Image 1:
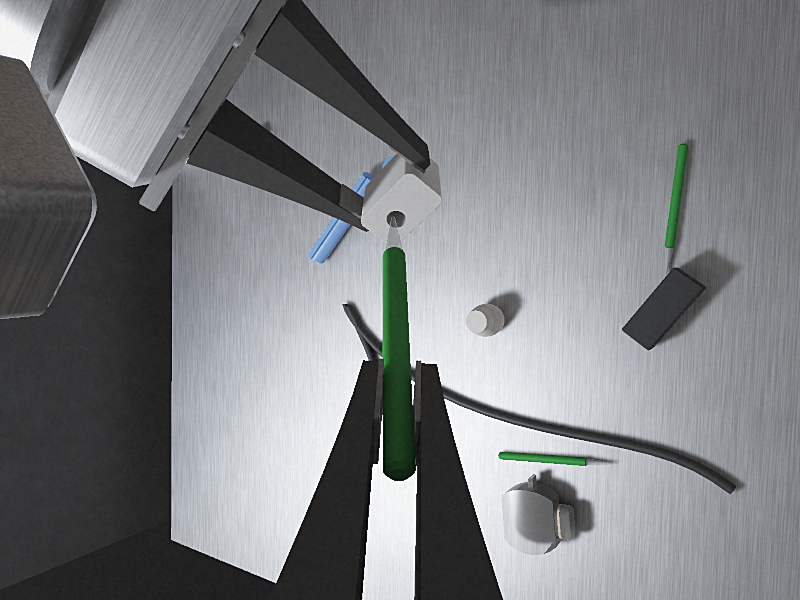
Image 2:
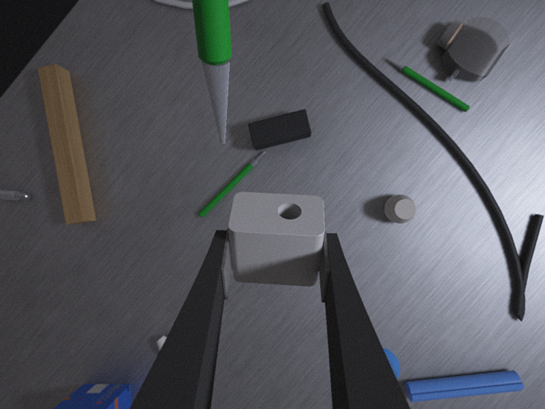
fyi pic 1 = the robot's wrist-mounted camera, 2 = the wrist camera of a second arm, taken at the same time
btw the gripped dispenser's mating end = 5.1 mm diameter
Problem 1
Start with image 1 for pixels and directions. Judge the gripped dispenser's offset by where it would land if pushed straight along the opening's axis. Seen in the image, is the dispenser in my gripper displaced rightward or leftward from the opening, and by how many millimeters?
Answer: Leftward, 1 mm
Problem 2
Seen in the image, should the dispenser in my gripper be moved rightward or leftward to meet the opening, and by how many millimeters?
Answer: Rightward, 1 mm
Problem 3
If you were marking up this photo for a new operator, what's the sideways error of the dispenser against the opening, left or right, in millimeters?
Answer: Left, 1 mm
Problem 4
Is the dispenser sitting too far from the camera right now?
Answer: No
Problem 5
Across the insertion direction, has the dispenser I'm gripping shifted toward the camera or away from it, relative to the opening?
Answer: It has shifted toward the camera.
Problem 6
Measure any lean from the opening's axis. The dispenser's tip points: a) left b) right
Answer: a
